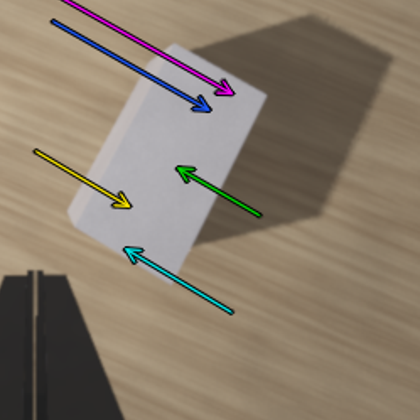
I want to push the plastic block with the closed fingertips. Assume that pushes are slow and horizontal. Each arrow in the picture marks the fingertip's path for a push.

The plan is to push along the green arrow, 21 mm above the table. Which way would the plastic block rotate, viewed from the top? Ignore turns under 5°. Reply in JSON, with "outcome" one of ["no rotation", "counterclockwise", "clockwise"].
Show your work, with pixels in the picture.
The push goes from (259, 215) to (178, 168).
In the picture, it goes mostly left.
The center of mass is at (158, 158).
The push's line passes through the center of mass.
Pushing left, through the center of mass, slides it with almost no turn.
Answer: {"outcome": "no rotation"}
